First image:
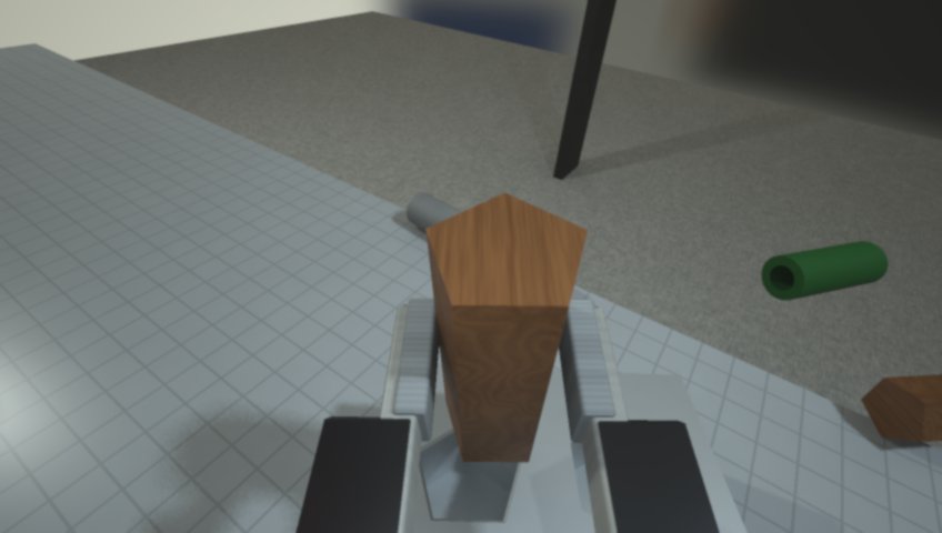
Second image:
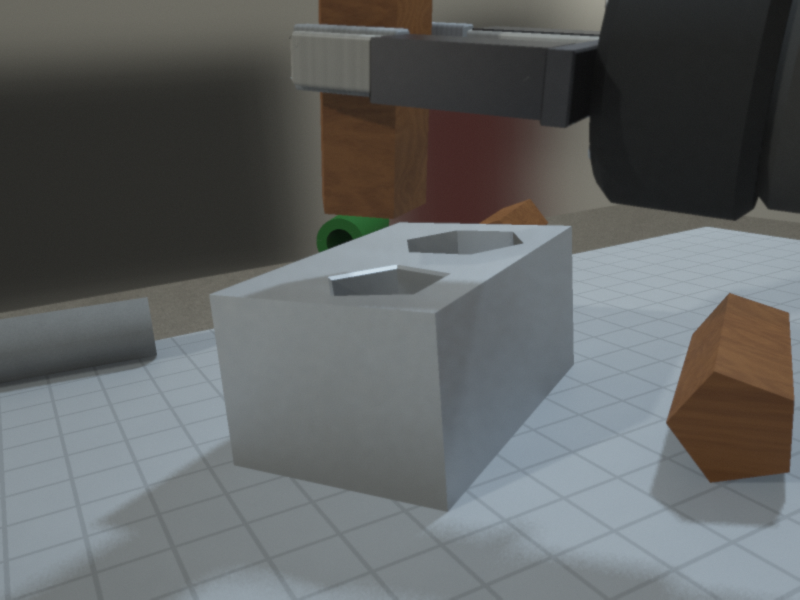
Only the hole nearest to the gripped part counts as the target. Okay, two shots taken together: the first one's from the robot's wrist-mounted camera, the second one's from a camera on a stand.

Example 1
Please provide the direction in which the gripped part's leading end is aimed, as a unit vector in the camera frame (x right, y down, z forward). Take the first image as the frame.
[0.00, 0.67, 0.74]
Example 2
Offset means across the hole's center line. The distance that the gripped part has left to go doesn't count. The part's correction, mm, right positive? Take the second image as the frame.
2.5 mm
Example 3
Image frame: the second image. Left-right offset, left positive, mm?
2.5 mm
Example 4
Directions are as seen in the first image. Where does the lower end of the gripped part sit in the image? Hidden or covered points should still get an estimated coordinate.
(494, 417)
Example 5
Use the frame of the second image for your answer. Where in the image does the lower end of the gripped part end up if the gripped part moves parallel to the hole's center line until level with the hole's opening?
(375, 273)
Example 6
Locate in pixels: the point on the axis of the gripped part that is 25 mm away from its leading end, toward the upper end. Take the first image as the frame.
(497, 381)
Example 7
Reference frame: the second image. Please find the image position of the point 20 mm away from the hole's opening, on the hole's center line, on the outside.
(378, 213)
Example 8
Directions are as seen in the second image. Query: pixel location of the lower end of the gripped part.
(369, 203)
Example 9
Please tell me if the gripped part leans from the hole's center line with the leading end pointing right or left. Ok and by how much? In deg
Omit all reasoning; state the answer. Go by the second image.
5° left
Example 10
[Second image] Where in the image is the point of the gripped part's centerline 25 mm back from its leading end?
(370, 120)
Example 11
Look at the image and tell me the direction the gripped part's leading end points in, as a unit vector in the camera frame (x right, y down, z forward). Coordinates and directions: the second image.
[-0.02, 0.92, 0.38]
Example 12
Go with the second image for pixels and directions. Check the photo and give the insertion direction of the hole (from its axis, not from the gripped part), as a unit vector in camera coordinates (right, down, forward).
[0.07, 0.96, 0.26]
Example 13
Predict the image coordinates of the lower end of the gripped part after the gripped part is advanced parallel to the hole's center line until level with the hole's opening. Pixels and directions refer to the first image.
(489, 451)
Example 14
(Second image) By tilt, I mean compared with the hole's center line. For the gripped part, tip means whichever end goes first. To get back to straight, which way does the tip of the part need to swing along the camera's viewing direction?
Toward the camera
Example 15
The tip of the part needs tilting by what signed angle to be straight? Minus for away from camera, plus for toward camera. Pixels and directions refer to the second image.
+7°
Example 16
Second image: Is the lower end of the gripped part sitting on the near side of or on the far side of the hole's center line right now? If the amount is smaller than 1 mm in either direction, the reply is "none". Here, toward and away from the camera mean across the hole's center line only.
far side
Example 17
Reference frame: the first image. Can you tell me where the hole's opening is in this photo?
(469, 470)
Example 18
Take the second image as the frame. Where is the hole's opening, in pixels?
(384, 280)
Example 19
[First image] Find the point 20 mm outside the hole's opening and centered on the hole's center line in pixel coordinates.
(472, 440)
